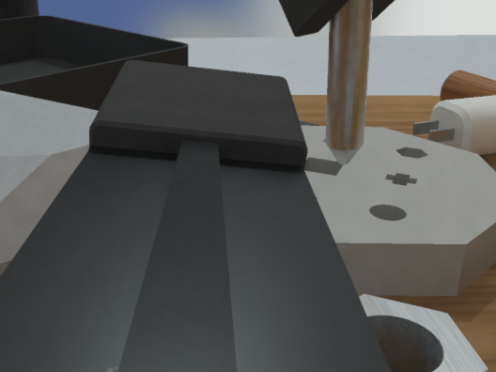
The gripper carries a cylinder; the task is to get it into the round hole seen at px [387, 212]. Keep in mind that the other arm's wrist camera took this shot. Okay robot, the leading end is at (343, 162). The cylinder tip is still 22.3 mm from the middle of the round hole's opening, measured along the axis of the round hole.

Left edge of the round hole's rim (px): (369, 210)
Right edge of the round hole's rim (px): (406, 214)
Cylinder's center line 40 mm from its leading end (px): (349, 40)
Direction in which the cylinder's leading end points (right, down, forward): [0.02, 0.87, 0.49]
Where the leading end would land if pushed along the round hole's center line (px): (337, 224)
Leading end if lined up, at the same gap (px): (395, 152)

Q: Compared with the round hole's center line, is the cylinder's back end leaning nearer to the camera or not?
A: Yes

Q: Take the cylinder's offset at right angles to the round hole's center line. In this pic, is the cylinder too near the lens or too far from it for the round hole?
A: Too near

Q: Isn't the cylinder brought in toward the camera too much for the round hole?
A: Yes

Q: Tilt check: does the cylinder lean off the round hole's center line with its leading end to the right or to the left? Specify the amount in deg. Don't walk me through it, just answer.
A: Right, 2 deg

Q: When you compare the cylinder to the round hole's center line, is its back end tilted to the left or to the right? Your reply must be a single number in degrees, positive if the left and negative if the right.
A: +2
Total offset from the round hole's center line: 21.9 mm
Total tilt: 7 deg
